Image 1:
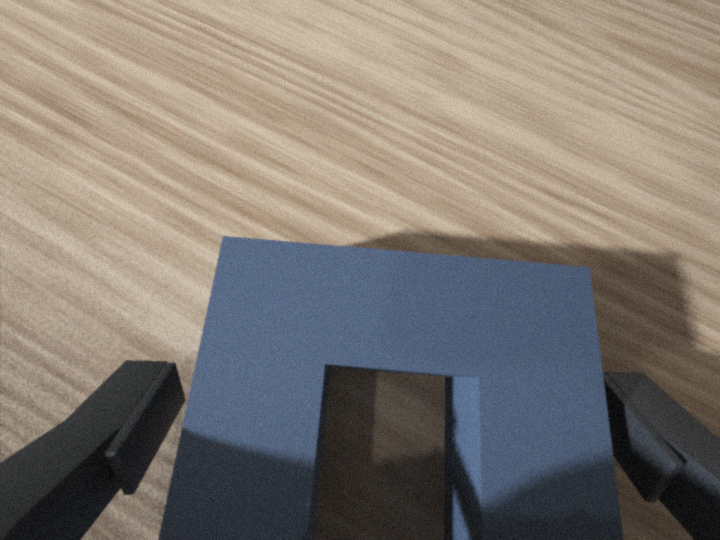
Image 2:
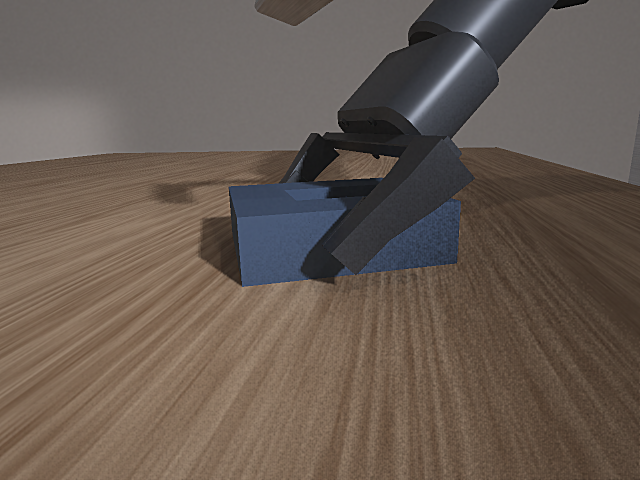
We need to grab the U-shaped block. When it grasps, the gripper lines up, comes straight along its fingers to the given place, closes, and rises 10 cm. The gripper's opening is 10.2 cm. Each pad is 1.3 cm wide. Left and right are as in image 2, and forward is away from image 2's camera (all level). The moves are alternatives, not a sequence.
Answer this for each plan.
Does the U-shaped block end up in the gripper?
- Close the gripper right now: Yes
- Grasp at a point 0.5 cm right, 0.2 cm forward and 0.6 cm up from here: Yes
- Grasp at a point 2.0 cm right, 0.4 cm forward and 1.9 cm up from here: No
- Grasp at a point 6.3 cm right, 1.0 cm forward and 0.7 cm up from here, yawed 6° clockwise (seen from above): No
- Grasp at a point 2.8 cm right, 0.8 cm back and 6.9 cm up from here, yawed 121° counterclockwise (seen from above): No
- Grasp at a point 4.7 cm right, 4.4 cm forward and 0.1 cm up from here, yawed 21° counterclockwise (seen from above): Yes
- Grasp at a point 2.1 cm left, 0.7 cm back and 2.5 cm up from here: No
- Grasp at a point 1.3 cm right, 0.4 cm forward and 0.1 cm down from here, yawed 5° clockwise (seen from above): Yes
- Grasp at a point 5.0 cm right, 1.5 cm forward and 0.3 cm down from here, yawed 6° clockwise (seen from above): Yes
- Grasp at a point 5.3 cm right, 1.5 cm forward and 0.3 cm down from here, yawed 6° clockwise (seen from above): Yes
